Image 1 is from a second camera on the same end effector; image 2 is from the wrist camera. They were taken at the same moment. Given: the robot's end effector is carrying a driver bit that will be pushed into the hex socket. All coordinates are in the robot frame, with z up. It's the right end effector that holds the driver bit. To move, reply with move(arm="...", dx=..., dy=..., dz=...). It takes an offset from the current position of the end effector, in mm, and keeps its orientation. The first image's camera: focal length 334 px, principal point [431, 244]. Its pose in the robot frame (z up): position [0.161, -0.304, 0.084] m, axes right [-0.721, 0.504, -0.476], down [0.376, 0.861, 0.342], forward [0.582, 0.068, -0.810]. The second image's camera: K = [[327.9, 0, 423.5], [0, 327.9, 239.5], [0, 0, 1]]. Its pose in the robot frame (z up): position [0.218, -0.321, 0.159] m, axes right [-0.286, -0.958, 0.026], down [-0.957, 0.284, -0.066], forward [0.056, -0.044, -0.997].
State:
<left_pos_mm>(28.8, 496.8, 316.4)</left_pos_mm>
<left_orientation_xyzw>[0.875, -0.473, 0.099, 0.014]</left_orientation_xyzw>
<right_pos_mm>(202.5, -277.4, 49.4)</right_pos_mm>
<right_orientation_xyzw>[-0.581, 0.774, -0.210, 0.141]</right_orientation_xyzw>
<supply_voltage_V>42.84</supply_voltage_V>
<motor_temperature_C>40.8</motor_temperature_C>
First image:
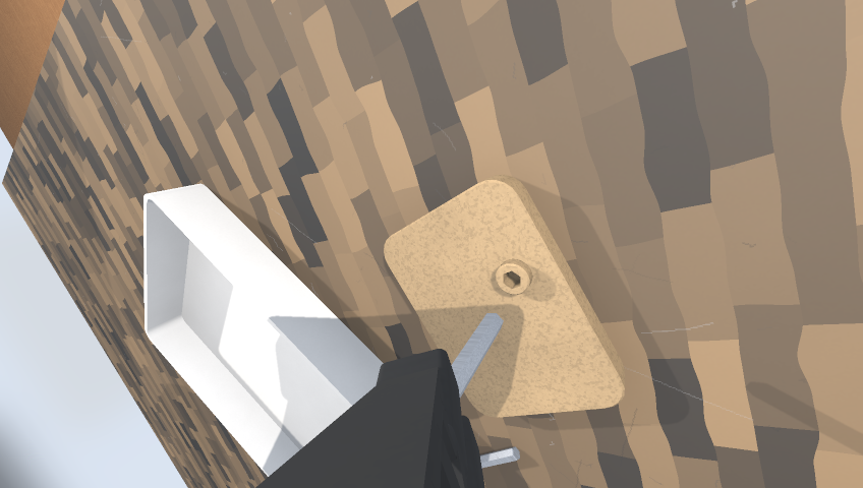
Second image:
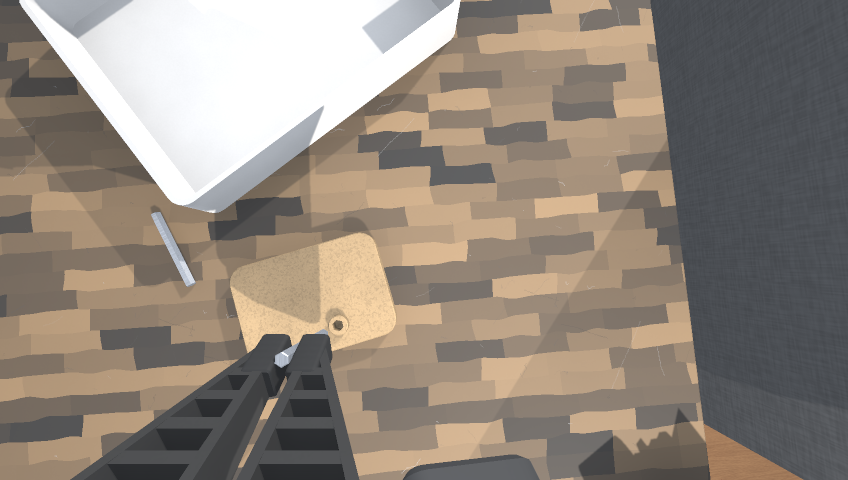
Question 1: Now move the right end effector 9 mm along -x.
move(arm="right", dx=-9.0, dy=0.0, dz=0.0)
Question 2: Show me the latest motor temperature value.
40.8 C
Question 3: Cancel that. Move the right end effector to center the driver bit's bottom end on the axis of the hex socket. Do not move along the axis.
move(arm="right", dx=-0.2, dy=-2.0, dz=0.0)
